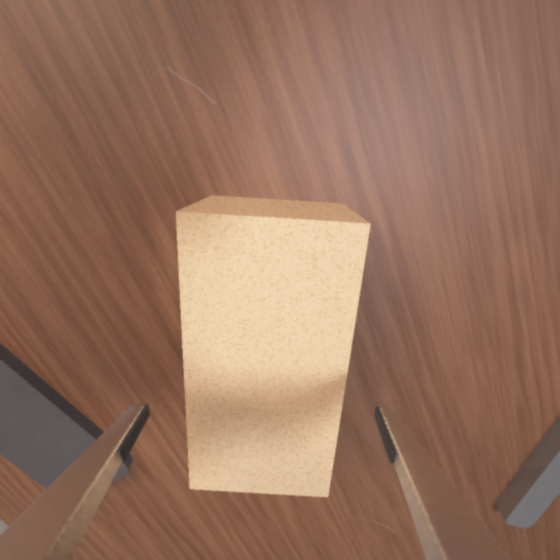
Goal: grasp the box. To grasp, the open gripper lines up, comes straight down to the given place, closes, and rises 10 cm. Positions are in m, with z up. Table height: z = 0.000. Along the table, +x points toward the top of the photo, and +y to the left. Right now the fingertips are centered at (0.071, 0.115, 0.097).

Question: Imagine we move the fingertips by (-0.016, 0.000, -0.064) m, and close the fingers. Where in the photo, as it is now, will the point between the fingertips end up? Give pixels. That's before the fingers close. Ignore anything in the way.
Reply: (268, 355)

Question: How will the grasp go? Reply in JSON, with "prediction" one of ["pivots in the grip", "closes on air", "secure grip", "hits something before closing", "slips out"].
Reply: {"prediction": "secure grip"}

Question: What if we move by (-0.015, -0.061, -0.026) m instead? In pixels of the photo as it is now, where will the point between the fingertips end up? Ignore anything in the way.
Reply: (387, 397)

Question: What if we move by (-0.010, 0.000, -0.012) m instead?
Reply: (263, 408)

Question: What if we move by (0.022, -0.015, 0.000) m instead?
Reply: (298, 365)

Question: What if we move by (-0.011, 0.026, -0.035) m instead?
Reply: (217, 377)
